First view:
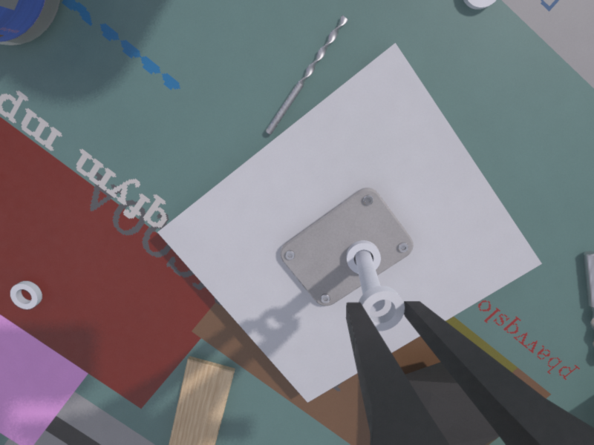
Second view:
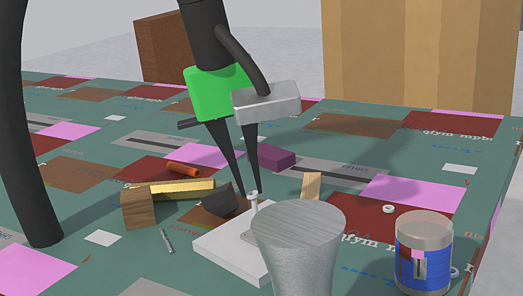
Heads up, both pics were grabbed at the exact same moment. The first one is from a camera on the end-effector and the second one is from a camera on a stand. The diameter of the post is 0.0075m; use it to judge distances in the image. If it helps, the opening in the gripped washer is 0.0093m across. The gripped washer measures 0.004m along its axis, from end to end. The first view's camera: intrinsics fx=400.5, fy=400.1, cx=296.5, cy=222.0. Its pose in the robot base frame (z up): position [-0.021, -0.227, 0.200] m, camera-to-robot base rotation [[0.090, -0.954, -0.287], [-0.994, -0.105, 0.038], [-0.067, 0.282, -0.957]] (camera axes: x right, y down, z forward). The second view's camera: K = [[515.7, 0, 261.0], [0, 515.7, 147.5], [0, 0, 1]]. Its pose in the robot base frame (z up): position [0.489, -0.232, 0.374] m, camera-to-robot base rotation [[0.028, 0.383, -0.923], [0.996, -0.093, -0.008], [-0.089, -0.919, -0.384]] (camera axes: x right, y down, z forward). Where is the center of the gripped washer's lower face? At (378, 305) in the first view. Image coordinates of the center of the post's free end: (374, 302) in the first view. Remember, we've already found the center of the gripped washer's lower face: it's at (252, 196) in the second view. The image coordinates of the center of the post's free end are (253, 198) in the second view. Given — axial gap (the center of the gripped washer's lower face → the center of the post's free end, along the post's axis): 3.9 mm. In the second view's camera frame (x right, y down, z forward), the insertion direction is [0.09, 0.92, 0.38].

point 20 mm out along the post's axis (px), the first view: (382, 332)
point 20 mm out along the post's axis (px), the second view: (252, 184)
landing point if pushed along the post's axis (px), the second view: (253, 199)
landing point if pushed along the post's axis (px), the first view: (377, 300)

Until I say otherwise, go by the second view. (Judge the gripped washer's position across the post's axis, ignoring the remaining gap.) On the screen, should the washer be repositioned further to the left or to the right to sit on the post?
It should be repositioned further to the right.

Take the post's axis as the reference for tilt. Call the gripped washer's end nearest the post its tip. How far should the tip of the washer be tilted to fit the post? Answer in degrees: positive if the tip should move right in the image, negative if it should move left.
-11°

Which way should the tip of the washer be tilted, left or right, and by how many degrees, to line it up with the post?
Left, 11 degrees

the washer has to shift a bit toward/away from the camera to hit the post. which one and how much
away, 1.0 mm

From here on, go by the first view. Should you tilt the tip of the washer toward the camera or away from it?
away

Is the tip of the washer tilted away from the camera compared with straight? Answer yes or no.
no

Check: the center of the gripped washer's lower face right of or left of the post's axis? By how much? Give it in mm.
right, 1.2 mm

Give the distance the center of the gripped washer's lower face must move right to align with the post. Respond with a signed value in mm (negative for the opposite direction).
-1.2
